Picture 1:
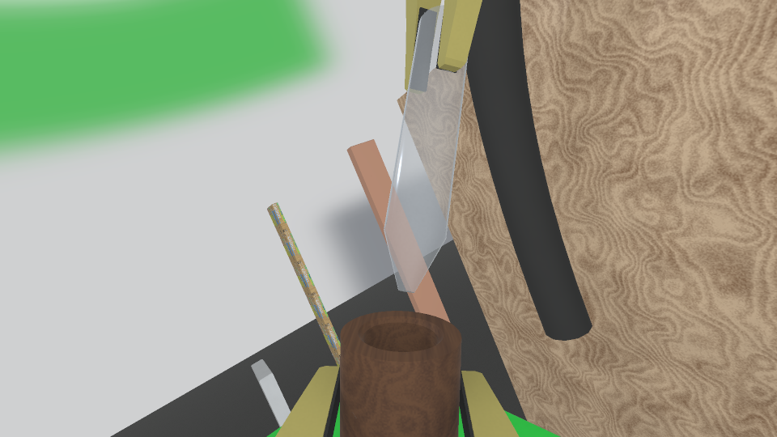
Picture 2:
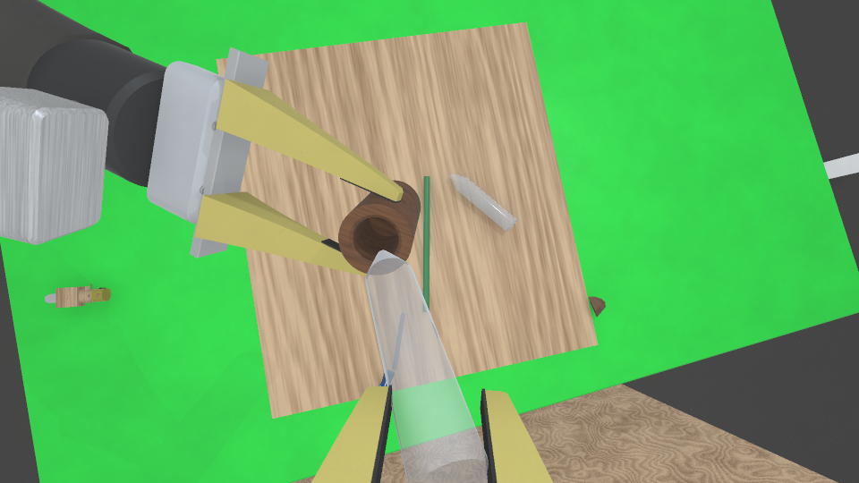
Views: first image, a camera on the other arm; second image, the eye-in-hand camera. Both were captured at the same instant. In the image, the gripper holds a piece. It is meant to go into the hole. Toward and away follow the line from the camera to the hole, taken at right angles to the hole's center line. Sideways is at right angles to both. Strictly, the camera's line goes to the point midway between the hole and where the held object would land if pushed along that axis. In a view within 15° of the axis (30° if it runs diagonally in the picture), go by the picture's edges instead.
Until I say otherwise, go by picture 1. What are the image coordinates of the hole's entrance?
(400,331)
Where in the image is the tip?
(406,291)
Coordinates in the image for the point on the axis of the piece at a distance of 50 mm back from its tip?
(428,138)
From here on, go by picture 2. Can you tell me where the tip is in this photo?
(382,254)
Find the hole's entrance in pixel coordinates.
(375,240)
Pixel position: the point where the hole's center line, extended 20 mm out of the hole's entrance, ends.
(367,255)
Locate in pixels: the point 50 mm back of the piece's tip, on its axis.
(408,338)
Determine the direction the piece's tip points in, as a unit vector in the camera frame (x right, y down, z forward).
[-0.26, -0.51, 0.82]
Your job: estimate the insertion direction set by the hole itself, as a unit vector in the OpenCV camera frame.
[0.03, -0.29, 0.96]
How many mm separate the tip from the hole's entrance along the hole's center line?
9.9 mm
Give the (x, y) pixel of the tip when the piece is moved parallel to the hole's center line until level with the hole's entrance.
(385,247)
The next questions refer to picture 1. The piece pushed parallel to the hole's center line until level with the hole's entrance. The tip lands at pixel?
(405,324)
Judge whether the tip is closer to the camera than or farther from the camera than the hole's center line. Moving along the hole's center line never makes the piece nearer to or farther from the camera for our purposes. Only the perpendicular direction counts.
Farther
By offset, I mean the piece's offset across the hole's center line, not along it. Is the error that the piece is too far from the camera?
Yes
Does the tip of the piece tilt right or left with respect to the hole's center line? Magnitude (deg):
Left, 7.4 degrees
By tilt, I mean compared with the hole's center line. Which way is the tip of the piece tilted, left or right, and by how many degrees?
Left, 7.4 degrees
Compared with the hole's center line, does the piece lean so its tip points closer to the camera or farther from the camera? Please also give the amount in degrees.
Closer, 21.2 degrees
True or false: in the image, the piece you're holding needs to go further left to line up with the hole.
True
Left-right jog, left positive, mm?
1.4 mm
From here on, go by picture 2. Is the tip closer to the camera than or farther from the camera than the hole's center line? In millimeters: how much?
Farther, 0.8 mm
